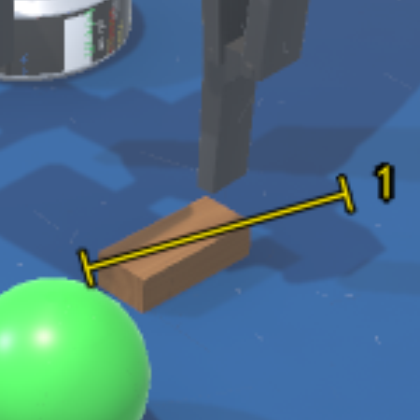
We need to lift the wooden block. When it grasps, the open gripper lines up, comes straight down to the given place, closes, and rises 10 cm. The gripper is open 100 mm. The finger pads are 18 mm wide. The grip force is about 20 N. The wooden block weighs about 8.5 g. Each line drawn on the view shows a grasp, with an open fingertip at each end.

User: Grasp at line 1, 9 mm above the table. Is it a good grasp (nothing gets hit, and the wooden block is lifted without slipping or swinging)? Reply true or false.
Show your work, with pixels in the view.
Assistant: Open fingertips: [86, 268] and [346, 193]
Way in: clear.
The fingers overlap it by 4 mm from their tips.
Width at the pads: 52 mm
Once gripped, the pads press on it about 5° from head-on.
Weight: about 8.5 g
Center of mass: [175, 253], 2 mm horizontally from the middle of where it's gripped
The pads can hold that.
Answer: true
